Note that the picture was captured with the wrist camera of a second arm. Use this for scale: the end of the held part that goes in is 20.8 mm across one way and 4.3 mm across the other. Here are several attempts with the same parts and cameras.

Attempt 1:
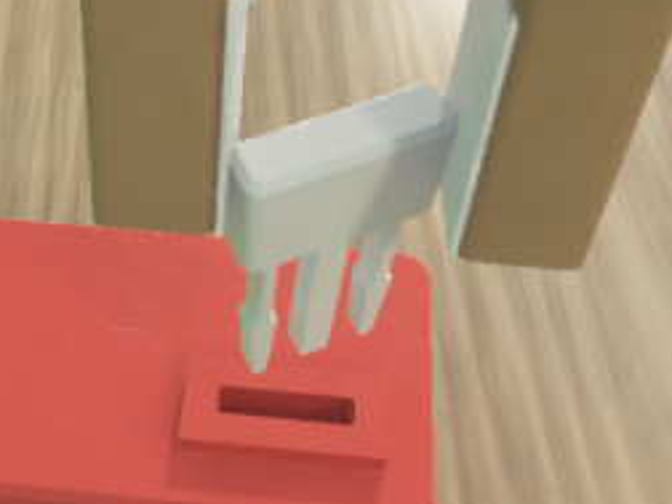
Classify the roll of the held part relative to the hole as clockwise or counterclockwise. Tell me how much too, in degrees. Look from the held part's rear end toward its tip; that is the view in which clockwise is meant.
Counterclockwise, 28.8°

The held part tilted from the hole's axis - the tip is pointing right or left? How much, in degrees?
Left, 1.0°

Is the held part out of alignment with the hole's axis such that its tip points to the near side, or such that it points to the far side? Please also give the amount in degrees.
Far side, 6.9°

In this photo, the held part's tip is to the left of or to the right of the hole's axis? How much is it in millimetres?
Right, 1.8 mm

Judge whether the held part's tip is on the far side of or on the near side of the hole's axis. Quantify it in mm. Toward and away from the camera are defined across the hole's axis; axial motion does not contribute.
Far side, 1.4 mm

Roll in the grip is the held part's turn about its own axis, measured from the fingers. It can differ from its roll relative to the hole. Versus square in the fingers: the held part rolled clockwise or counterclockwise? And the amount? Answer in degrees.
Counterclockwise, 28.8°

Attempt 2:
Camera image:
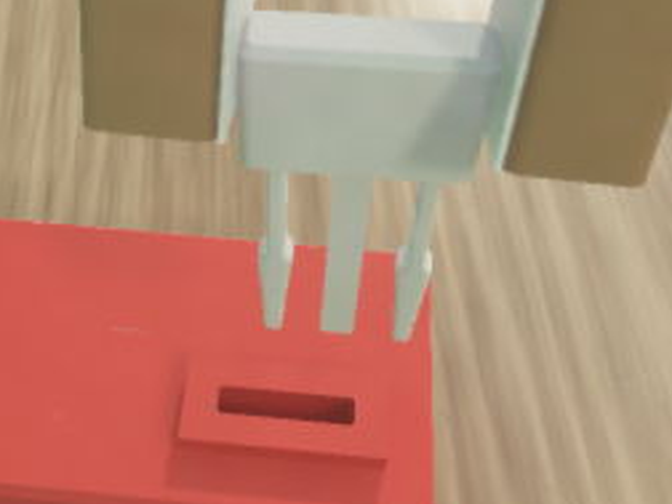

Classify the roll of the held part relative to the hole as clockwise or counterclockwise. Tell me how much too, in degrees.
Clockwise, 1.9°

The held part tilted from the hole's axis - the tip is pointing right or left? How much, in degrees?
Right, 2.5°

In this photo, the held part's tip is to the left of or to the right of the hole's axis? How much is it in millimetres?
Right, 5.4 mm

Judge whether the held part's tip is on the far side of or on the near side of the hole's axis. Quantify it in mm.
Near side, 2.8 mm

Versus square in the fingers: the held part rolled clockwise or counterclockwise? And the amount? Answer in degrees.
0.0°

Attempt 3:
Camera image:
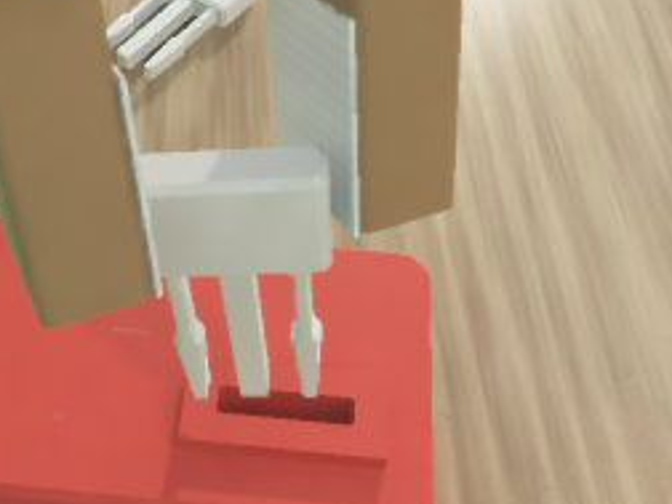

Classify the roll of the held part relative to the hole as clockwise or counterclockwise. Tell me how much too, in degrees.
Counterclockwise, 2.9°

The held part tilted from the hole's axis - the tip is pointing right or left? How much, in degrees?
Right, 7.6°

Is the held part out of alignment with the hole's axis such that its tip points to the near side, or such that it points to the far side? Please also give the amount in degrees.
Near side, 1.1°

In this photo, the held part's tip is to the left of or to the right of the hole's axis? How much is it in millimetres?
Left, 4.9 mm

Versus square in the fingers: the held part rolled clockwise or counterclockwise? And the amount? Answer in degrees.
Clockwise, 24.9°

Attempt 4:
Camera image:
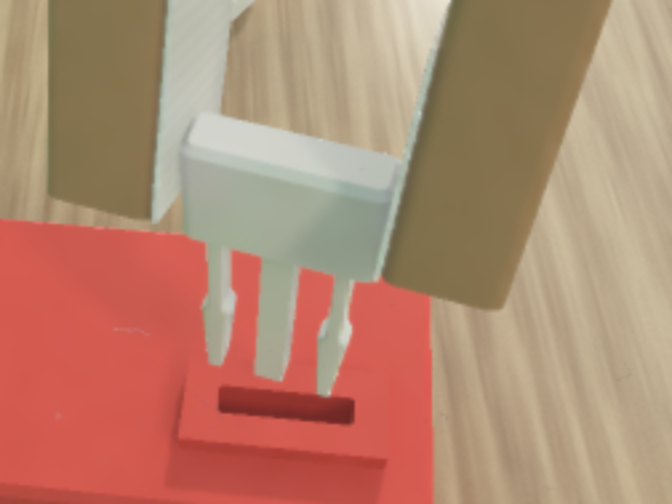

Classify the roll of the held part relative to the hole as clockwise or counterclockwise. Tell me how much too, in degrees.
Clockwise, 12.3°

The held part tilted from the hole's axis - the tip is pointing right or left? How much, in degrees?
Right, 0.3°

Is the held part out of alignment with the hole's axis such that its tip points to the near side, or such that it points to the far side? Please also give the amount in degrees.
Far side, 1.7°

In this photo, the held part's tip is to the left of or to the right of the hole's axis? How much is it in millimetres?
Left, 2.7 mm

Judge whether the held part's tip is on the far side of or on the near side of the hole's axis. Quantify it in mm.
Far side, 0.1 mm

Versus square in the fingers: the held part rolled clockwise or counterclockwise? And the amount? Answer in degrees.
0.0°

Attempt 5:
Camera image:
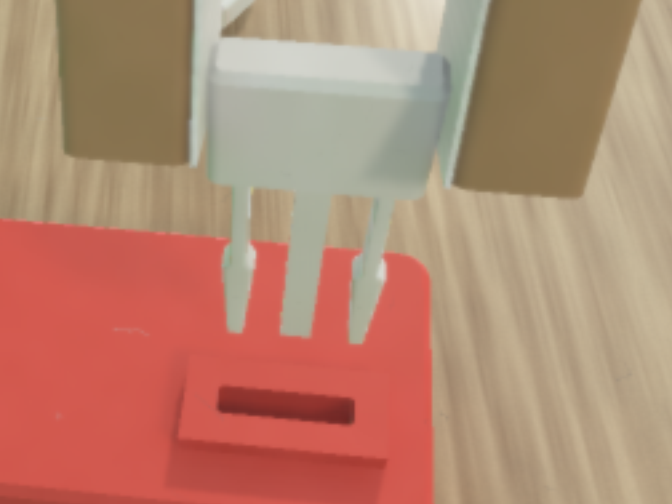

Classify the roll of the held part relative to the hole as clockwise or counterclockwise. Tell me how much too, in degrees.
0.0°

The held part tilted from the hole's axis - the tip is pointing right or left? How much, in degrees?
0.0°

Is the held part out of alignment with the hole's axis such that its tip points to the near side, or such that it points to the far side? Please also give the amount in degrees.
0.0°

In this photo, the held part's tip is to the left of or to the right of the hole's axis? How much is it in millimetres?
0.0 mm

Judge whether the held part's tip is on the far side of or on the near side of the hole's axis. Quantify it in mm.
0.0 mm

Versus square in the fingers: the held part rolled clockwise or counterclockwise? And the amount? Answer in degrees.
0.0°

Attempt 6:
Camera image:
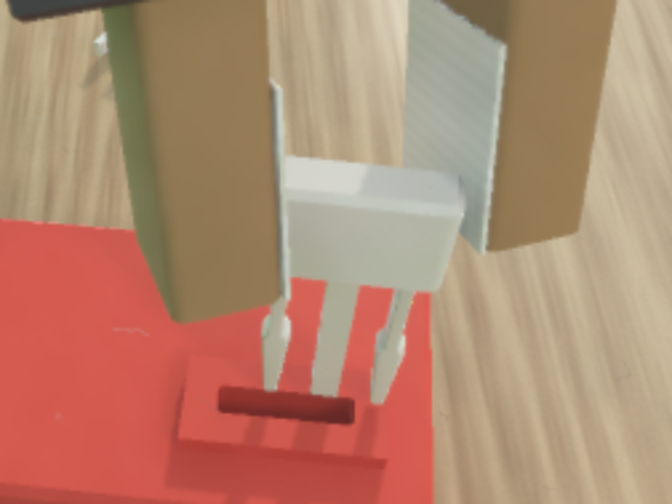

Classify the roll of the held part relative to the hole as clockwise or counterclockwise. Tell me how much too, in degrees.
Clockwise, 1.8°

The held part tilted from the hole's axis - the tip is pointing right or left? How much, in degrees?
0.0°

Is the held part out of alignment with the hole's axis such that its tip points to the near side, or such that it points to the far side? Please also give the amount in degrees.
0.0°

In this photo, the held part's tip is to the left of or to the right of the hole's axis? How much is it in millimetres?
Right, 5.5 mm

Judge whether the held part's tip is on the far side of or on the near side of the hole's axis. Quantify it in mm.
Far side, 3.6 mm

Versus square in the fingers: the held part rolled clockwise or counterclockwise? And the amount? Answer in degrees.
Clockwise, 24.5°
